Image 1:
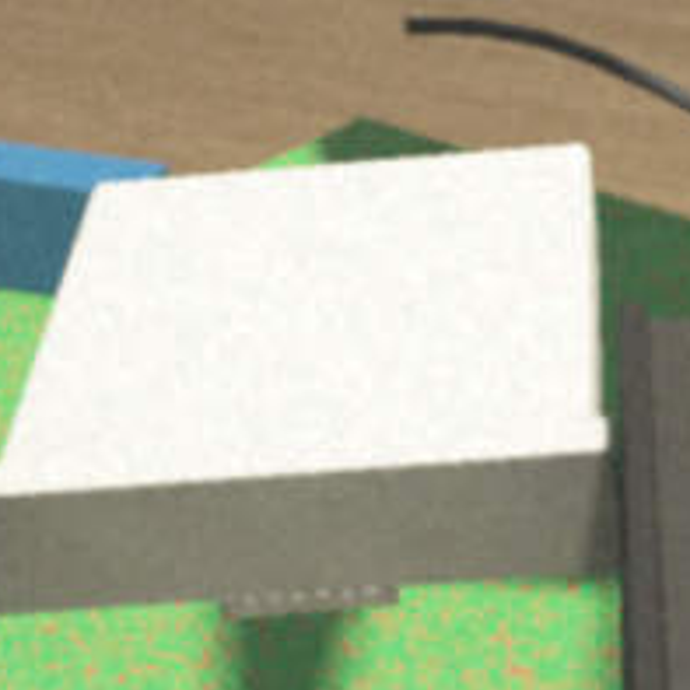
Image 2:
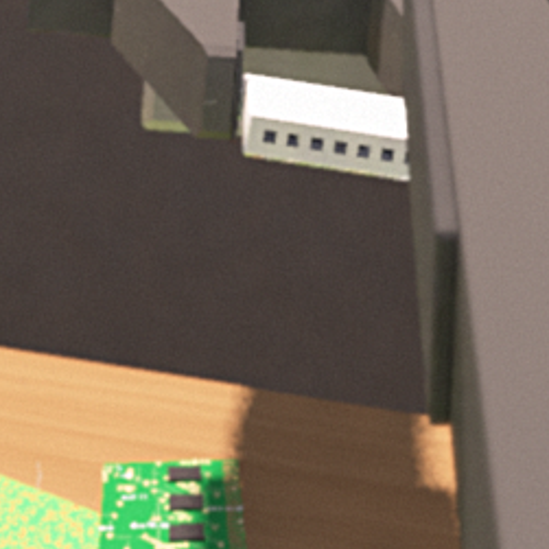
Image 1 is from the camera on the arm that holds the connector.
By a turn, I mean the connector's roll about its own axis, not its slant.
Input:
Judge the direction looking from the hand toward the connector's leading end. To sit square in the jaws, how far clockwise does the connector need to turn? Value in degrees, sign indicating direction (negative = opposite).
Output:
+5
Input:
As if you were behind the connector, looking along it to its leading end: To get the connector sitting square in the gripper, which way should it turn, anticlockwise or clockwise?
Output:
Clockwise
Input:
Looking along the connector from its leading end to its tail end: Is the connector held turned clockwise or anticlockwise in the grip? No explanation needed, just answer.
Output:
Clockwise
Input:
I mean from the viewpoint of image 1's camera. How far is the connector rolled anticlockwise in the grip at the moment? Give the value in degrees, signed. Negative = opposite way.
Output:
+5
